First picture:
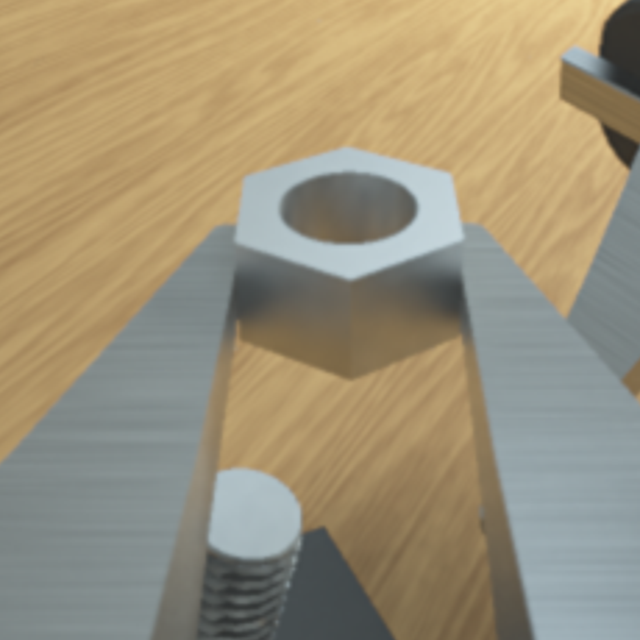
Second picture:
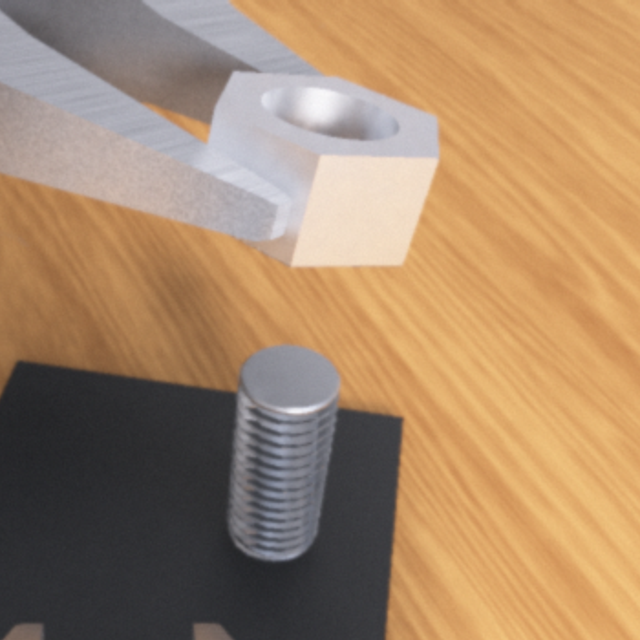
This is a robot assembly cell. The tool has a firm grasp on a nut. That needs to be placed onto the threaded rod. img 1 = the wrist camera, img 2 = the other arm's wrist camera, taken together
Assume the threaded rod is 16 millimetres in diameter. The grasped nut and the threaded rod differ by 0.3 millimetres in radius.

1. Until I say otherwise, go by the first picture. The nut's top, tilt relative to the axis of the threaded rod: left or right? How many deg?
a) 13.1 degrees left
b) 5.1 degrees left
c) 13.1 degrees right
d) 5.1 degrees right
a

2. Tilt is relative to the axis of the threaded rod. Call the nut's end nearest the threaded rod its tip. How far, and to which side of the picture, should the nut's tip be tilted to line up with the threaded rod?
13.1° to the left

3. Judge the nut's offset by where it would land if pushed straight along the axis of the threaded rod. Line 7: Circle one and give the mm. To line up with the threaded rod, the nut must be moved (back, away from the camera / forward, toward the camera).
Forward, toward the camera, 3.9 mm

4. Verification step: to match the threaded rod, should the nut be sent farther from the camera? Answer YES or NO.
NO
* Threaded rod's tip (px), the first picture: (246, 511)
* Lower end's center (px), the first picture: (349, 302)
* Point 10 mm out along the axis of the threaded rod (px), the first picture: (261, 453)
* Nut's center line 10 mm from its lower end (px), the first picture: (348, 232)
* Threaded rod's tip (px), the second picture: (289, 375)
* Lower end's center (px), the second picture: (301, 218)
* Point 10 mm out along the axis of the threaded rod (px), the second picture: (296, 325)
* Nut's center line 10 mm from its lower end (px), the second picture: (322, 141)
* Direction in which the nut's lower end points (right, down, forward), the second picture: [-0.15, 0.79, 0.59]
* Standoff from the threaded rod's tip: 32.9 mm
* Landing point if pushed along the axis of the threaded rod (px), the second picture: (280, 406)
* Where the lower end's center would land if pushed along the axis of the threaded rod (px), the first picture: (294, 501)
